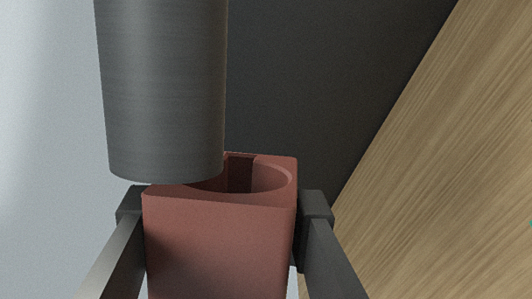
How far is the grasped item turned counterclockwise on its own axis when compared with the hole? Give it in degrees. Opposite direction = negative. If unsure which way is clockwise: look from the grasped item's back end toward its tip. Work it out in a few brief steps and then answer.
Across its tip, its midline runs from (115, 161) to (221, 171)
Matched to the hole, that would run from (114, 161) to (221, 171)
So it's rolled about 2° clockwise
=> -2
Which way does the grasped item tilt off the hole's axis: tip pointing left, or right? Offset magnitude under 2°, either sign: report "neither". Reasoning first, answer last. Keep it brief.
Tip at (167, 166)
30 mm back along its center line: (164, 61)
If it were straight, that would be at (164, 61)
The difference has a component of 0.0 px right
At about 3.67 px/mm, that's 0.0 / 3.67 = 0.0 mm
Its back end leans asin(0.0 / 30) = 0° that way
=> neither
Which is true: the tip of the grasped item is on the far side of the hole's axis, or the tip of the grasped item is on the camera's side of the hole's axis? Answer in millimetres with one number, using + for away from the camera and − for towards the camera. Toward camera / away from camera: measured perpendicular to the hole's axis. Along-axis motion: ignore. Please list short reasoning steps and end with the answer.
Tip at (167, 166), hole at (231, 172)
Gap along the axis ≈ 0.1 mm
Pushed straight in, it lands at (167, 166)
Its miss has a component of 4.7 px away from the camera
Scale that way ≈ 0.95 px/mm
Offset = 4.7 / 0.95 = 4.9 mm
=> 4.9
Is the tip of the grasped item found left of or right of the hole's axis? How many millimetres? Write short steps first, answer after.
Tip at (167, 166), hole at (231, 172)
Gap along the axis ≈ 0.1 mm
Pushed straight in, it lands at (167, 166)
Its miss has a component of 64.0 px left
Scale that way ≈ 3.28 px/mm
Offset = 64.0 / 3.28 = 19.5 mm
=> Left, 19.5 mm
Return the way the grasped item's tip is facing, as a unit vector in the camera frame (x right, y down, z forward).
[-0.06, 0.90, 0.42]
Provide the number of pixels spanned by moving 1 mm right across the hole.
3.3
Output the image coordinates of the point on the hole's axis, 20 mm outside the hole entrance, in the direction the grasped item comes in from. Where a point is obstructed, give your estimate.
(234, 104)
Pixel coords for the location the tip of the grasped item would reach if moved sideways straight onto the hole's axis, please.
(231, 172)
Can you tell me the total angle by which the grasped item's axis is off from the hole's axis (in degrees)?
0°
